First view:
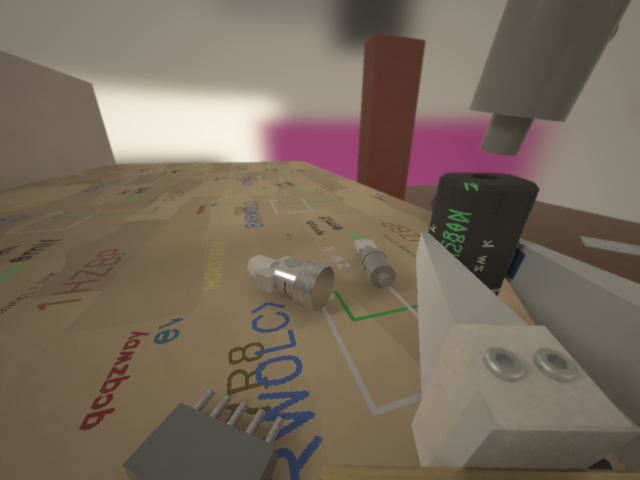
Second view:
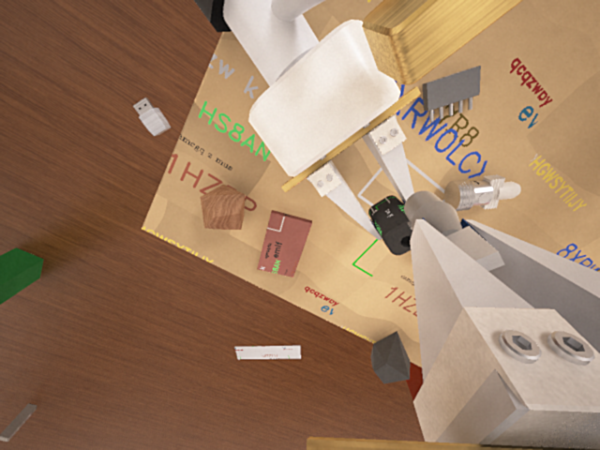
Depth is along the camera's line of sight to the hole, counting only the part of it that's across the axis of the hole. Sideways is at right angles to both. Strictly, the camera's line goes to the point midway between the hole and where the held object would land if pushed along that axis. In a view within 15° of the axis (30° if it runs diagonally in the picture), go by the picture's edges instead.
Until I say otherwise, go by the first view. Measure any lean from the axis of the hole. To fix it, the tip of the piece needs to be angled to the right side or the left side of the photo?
It needs to be angled to the right side.

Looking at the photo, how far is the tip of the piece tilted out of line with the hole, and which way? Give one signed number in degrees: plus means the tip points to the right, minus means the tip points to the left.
-7°

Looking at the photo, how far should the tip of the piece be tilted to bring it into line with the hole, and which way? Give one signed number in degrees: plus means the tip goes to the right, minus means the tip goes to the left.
7°

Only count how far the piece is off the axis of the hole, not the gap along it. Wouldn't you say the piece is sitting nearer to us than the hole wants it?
Yes

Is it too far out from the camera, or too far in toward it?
Too far in toward the camera, 34 mm.

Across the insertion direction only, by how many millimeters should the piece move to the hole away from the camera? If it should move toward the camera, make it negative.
+34 mm
